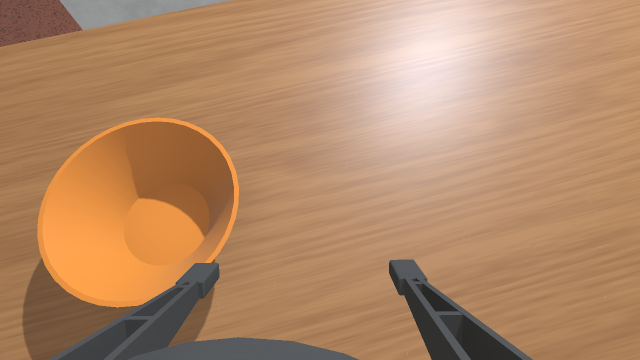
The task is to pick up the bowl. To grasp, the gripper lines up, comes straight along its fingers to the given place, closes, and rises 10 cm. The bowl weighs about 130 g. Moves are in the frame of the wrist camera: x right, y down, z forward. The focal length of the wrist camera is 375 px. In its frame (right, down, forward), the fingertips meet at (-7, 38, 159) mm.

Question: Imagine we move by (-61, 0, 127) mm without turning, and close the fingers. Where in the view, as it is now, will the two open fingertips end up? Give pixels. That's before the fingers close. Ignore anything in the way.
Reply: (183, 230) and (277, 229)

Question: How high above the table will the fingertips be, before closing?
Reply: 27 mm

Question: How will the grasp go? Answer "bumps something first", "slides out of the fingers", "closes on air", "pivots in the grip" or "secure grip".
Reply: pivots in the grip
